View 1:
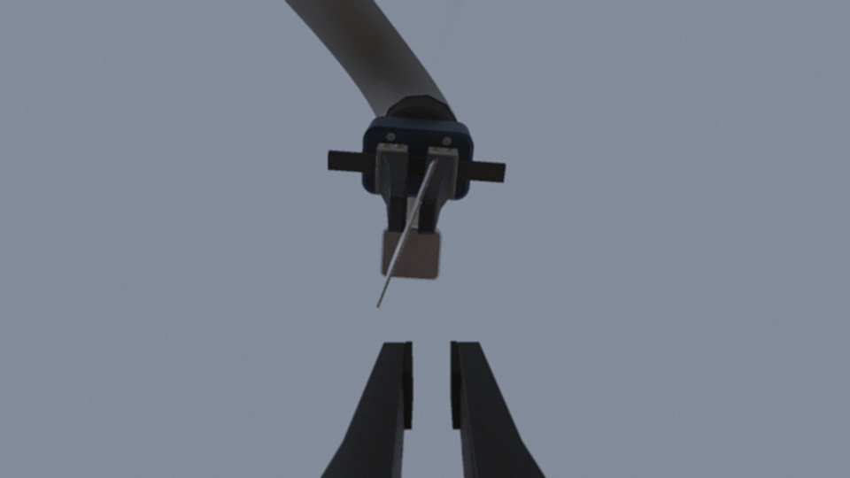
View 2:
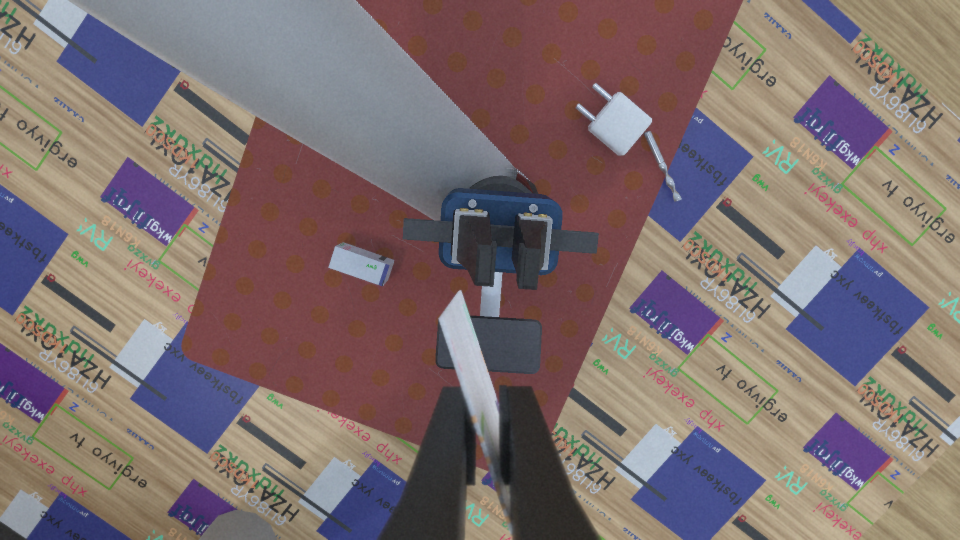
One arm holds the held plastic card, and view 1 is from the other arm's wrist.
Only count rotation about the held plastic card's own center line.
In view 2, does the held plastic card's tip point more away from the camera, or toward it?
Away
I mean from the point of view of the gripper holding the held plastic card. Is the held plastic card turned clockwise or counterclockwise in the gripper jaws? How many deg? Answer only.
Counterclockwise, 17.8°
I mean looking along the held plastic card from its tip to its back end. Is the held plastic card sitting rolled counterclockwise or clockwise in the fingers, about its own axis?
Clockwise
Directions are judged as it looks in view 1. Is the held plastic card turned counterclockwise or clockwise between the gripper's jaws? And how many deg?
Clockwise, 17.8°
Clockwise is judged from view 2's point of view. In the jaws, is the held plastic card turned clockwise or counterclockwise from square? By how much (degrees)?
Counterclockwise, 17.8°
